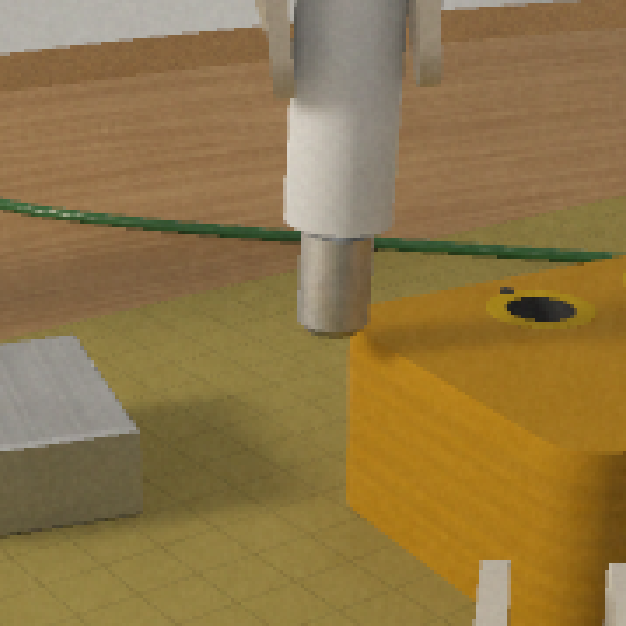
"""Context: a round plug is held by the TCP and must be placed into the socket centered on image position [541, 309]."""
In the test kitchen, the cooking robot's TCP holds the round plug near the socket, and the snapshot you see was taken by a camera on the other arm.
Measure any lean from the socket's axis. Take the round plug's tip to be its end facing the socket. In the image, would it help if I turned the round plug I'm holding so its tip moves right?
Yes
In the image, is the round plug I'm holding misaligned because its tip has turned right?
No
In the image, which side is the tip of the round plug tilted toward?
Left
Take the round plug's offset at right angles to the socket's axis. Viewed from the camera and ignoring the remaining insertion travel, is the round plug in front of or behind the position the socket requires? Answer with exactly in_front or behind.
in_front
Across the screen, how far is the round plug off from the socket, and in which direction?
27 mm to the left
